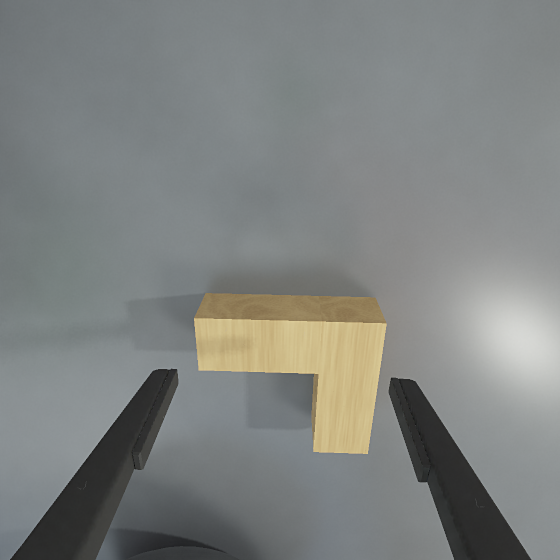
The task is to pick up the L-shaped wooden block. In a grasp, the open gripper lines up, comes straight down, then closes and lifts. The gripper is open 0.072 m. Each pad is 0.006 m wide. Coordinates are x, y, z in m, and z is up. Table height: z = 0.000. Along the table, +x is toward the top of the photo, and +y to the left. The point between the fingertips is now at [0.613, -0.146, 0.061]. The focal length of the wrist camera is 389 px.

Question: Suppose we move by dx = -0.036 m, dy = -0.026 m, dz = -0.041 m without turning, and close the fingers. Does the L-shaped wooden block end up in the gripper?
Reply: Yes.

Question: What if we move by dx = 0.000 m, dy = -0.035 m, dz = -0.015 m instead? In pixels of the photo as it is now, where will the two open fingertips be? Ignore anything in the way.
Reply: [281, 351] and [474, 359]

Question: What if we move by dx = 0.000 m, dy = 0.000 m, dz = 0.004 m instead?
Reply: [175, 383] and [391, 392]

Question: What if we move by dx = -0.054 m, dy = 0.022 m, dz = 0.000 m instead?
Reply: [139, 484] and [318, 492]

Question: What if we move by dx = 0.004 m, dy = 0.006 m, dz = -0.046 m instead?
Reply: [191, 303] and [353, 308]

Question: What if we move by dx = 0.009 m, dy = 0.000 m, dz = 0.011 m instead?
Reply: [165, 375] and [400, 385]
